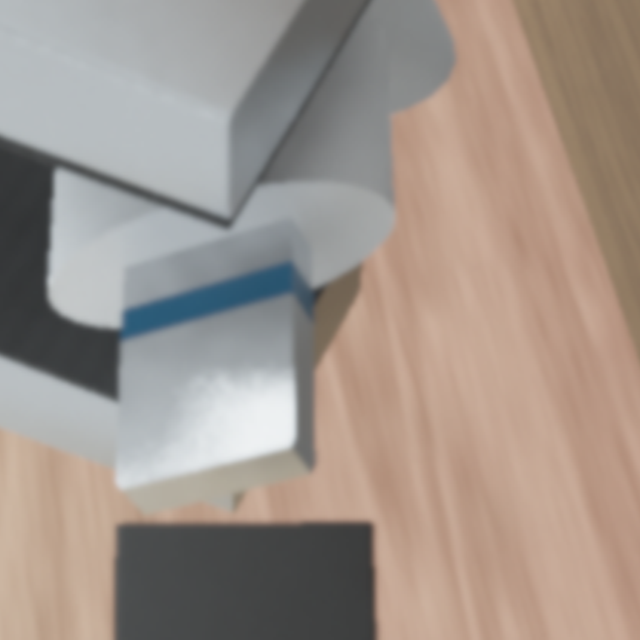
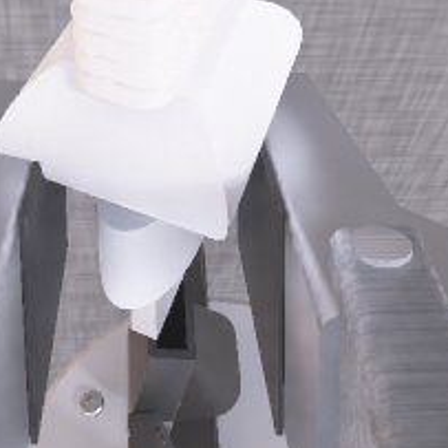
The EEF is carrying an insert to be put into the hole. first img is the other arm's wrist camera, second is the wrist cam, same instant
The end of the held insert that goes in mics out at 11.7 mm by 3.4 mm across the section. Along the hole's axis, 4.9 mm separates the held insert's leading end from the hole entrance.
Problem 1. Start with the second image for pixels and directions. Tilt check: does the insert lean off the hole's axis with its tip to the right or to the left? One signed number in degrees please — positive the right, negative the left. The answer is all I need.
8.9
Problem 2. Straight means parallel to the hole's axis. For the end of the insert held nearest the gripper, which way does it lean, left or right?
left
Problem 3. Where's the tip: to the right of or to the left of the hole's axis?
Left
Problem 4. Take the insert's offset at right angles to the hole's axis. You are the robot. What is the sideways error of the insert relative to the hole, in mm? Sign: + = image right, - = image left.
-1.5 mm
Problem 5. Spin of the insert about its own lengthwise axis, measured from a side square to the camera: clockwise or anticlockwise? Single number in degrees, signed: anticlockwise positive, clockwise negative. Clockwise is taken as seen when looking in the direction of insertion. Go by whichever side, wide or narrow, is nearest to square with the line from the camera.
-23.0
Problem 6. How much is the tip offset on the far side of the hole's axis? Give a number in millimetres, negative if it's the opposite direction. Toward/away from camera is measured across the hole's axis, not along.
-2.3
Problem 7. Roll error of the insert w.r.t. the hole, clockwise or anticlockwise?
Clockwise
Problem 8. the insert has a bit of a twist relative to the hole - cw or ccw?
cw
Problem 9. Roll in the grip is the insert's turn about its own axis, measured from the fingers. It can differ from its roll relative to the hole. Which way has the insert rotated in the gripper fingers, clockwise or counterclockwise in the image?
Clockwise
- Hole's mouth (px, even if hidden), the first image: (244, 543)
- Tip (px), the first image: (215, 481)
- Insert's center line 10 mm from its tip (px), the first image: (216, 346)
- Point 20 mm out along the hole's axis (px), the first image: (242, 241)
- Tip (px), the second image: (161, 296)
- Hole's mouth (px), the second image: (170, 304)
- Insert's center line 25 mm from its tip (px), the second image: (159, 179)
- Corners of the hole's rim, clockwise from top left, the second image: (155, 262), (182, 264), (187, 350), (157, 348)
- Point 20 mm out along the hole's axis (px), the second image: (195, 219)
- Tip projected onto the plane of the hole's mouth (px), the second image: (155, 316)
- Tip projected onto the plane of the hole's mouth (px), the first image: (215, 557)
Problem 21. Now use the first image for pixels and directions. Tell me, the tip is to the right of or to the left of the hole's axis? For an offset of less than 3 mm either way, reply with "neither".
neither
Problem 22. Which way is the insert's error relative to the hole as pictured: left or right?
Left
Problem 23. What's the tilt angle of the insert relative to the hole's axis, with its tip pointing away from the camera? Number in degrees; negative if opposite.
-9.2
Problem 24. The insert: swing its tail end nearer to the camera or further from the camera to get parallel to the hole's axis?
Nearer
